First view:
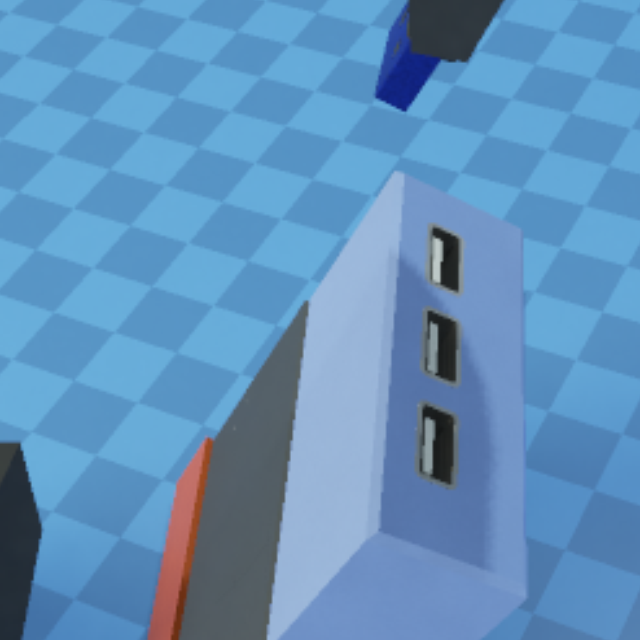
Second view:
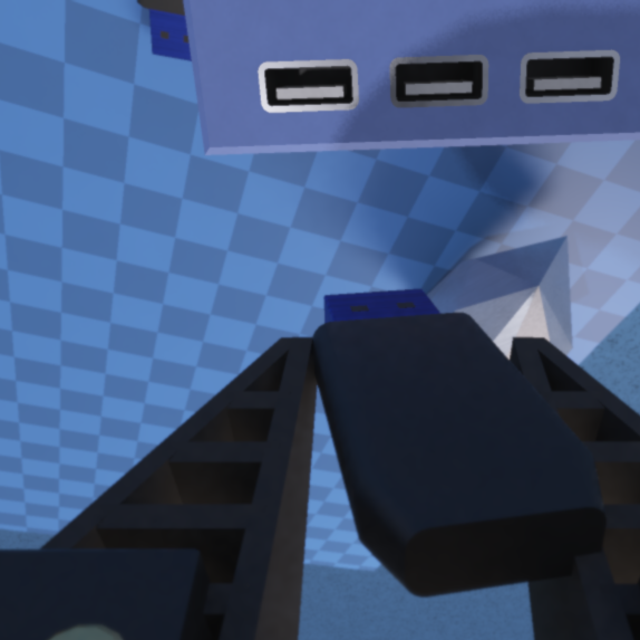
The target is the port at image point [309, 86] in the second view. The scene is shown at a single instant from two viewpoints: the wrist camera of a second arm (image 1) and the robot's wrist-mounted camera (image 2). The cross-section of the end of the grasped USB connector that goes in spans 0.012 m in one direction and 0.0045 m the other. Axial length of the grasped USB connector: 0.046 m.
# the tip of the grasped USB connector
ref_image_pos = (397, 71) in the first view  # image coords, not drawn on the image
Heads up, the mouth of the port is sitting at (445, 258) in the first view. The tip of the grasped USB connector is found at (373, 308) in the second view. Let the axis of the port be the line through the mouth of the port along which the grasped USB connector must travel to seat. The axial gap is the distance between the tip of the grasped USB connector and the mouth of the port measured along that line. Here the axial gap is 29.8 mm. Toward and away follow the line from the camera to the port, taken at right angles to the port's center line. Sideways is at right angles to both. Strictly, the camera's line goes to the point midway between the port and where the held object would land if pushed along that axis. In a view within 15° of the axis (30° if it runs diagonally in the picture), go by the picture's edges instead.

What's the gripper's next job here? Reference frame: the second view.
Swing the grasped USB connector's tail end 11.1° left, pivoting on its tip. Shift the grasped USB connector 9 mm left and 24 mm toward the top of the picture. Then push it straight in.
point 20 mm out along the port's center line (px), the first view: (515, 164)
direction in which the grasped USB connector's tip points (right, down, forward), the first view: [-0.42, 0.35, 0.84]
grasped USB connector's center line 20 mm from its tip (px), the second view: (412, 378)
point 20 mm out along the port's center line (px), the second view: (293, 91)
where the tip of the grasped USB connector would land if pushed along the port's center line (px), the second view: (375, 249)
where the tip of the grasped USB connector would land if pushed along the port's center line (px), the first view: (297, 233)
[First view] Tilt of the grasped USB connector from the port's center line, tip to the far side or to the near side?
far side
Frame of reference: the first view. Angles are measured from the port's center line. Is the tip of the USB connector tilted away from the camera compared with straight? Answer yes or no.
yes
